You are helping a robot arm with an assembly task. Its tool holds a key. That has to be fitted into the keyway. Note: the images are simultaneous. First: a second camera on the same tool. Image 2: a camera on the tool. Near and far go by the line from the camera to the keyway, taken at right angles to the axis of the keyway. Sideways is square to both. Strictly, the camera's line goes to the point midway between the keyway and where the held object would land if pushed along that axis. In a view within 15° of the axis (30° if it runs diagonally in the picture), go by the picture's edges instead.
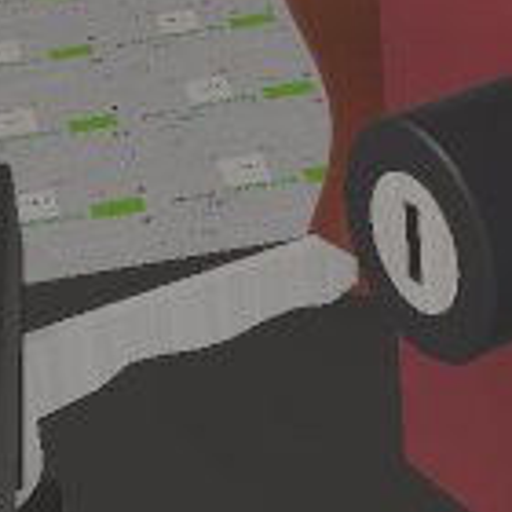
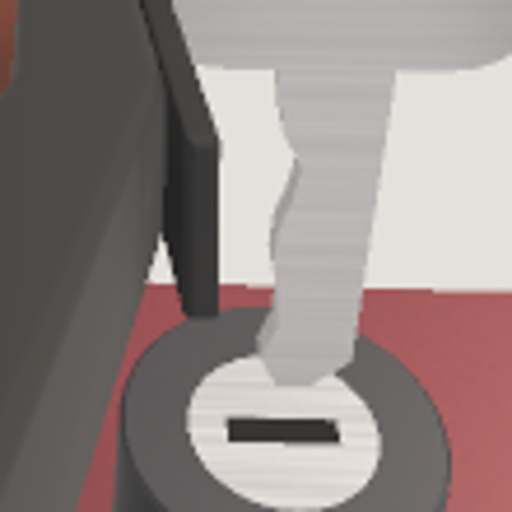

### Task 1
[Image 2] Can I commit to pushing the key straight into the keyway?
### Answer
Yes. It's lined up and straight, so slide it straight in.
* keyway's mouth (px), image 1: (413, 243)
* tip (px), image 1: (351, 265)
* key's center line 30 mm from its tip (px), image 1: (54, 369)
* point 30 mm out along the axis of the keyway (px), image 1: (122, 346)
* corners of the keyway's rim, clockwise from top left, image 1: (404, 199), (418, 207), (422, 286), (408, 277)
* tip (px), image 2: (290, 375)
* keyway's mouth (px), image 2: (282, 431)
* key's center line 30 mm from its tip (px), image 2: (328, 86)
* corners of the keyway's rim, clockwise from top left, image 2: (225, 416), (336, 420), (341, 445), (228, 441)
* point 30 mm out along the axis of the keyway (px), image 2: (318, 156)
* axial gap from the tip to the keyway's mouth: 6.7 mm
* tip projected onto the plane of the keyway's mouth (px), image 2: (282, 432)
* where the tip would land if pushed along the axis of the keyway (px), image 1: (414, 243)

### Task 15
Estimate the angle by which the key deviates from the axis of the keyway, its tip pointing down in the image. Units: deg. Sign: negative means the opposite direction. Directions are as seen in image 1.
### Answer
0
